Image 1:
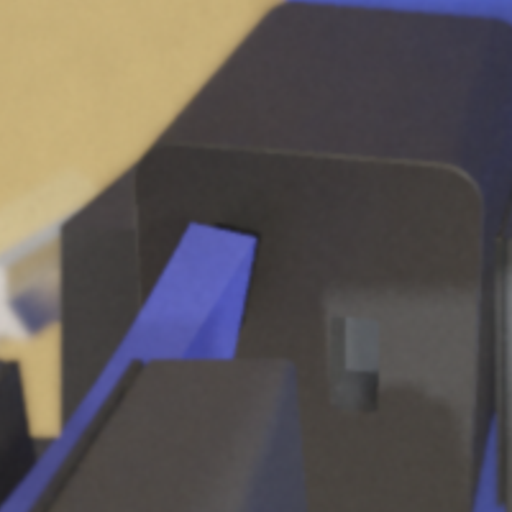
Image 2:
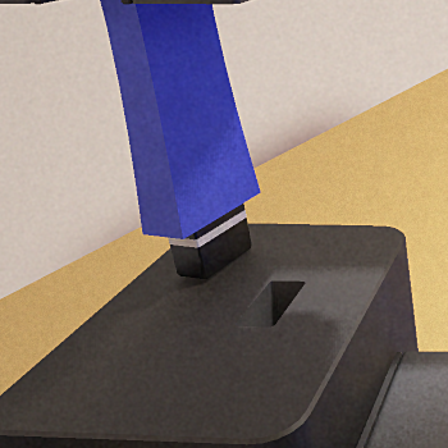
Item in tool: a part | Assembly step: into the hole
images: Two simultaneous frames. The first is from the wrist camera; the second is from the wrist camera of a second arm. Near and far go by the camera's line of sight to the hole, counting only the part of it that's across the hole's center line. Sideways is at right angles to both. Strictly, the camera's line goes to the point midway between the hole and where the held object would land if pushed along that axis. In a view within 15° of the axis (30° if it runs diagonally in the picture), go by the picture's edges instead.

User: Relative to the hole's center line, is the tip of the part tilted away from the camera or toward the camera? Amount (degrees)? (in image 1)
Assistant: away, 2°
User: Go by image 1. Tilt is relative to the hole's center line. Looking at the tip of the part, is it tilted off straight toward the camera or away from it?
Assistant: Away
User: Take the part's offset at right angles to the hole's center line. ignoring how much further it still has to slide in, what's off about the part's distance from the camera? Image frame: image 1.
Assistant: it's too close
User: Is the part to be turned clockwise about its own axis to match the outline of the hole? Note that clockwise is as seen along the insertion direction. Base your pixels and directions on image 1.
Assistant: no
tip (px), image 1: (231, 272)
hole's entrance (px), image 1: (354, 365)
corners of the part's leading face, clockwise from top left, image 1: (218, 222), (262, 232), (245, 320), (201, 310)
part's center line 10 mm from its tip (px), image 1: (193, 334)
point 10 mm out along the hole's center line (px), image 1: (326, 436)
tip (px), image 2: (216, 261)
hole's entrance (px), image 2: (272, 302)
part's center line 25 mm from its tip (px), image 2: (165, 30)
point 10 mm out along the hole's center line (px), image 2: (252, 212)
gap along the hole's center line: 0 mm
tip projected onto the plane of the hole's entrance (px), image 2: (217, 263)
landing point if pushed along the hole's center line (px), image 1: (232, 270)
